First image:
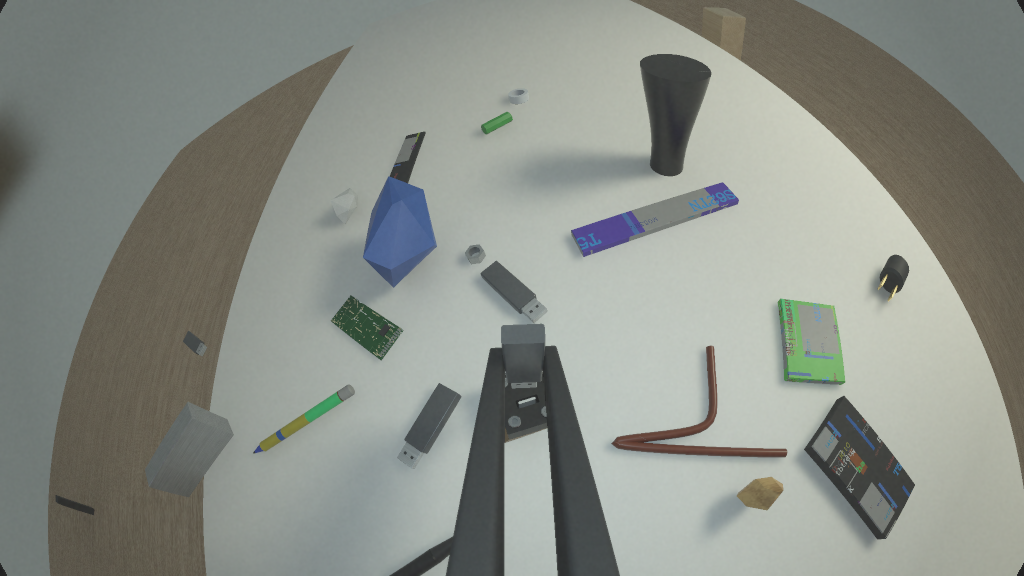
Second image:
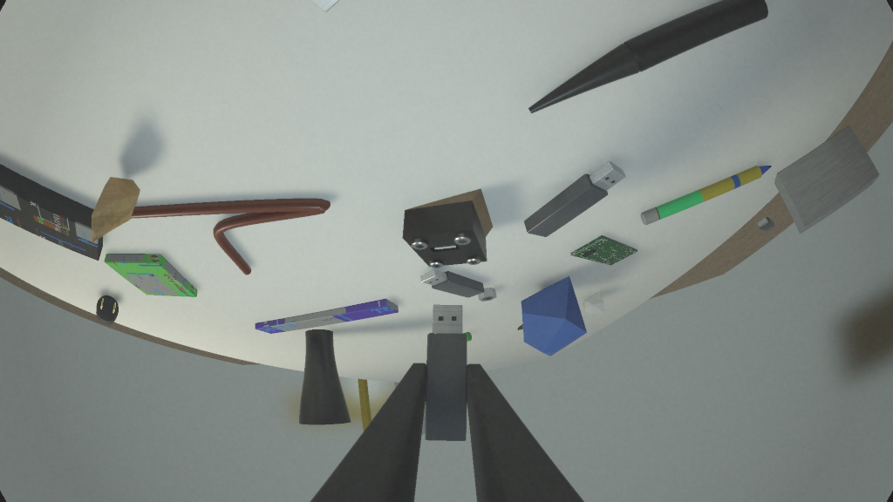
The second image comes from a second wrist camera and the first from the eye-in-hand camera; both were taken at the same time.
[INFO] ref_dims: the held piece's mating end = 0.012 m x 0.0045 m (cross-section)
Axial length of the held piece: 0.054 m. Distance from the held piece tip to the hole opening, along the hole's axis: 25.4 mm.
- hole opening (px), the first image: (527, 401)
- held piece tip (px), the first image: (524, 383)
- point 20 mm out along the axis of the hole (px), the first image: (527, 389)
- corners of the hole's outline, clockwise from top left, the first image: (515, 400), (536, 394), (539, 402), (517, 408)
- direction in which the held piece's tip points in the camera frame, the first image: [0.04, 0.56, 0.83]
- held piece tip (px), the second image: (447, 306)
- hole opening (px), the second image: (444, 248)
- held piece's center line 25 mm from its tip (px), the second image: (446, 367)
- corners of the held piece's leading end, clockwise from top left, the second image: (432, 304), (462, 304), (461, 307), (433, 307)
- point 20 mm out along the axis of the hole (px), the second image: (444, 293)
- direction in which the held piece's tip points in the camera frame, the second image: [0.02, -0.90, 0.43]
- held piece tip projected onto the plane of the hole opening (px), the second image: (447, 249)
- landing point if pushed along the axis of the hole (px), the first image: (524, 399)

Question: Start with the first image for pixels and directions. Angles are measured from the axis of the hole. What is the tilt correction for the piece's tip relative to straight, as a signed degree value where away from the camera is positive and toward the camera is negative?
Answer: -2.0°

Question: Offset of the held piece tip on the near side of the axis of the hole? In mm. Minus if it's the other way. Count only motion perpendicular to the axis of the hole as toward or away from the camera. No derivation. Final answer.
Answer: -1

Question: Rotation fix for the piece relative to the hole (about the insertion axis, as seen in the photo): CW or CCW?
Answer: CCW

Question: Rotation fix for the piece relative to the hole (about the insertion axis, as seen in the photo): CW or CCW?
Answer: CCW

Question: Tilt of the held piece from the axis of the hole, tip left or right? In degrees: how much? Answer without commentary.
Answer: 0.6 degrees left
